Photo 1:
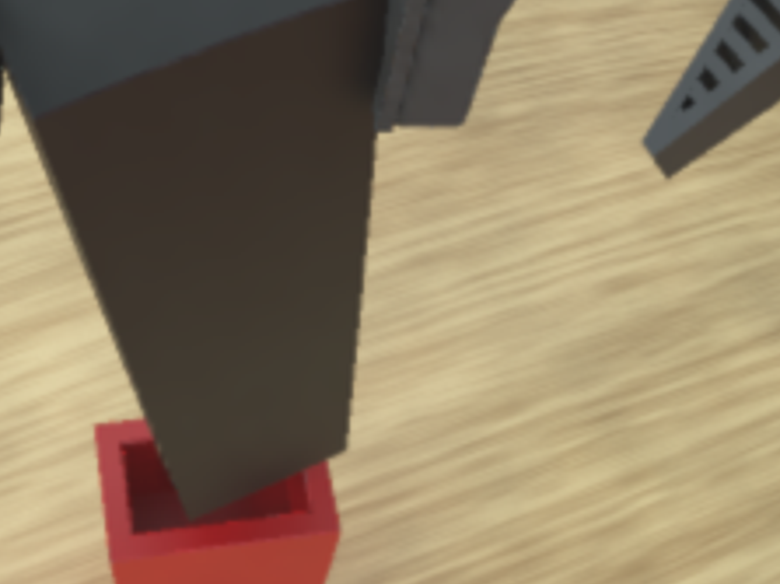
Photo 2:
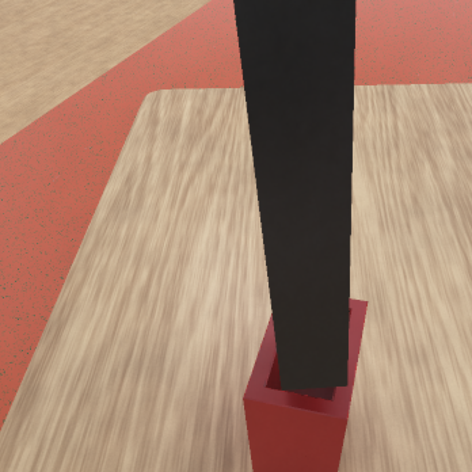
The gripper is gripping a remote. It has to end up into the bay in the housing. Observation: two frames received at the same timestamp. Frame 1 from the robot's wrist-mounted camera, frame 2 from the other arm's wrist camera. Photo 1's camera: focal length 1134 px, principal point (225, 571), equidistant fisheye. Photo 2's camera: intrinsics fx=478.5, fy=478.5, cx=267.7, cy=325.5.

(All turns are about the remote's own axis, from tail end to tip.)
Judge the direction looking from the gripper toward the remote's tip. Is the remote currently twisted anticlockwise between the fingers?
Yes
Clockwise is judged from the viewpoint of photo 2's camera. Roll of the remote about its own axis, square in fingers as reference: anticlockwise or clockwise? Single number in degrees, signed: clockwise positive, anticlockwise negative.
-23
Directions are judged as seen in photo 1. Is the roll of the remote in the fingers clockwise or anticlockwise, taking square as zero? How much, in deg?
23 degrees anticlockwise
